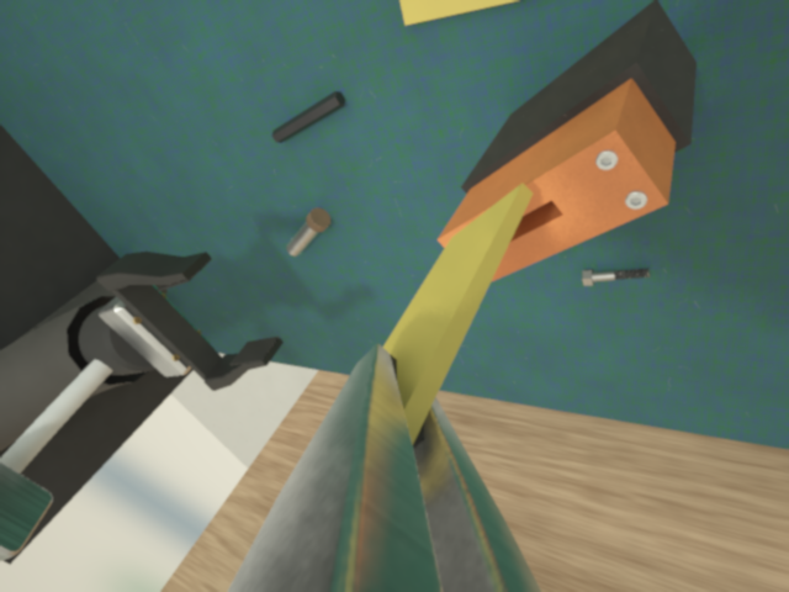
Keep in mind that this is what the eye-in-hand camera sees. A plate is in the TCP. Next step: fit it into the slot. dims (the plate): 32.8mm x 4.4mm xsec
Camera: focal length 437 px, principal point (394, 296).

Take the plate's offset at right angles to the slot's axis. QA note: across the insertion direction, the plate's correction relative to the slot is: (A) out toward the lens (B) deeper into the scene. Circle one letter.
B
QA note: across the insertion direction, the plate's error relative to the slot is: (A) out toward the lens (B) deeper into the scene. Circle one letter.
A
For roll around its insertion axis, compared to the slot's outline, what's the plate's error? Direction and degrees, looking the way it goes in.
Counterclockwise 5°
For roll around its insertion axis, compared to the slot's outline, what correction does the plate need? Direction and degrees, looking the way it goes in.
Clockwise 5°
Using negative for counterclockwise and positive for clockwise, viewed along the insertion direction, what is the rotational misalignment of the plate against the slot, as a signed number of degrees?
-5°
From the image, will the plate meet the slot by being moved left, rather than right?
No
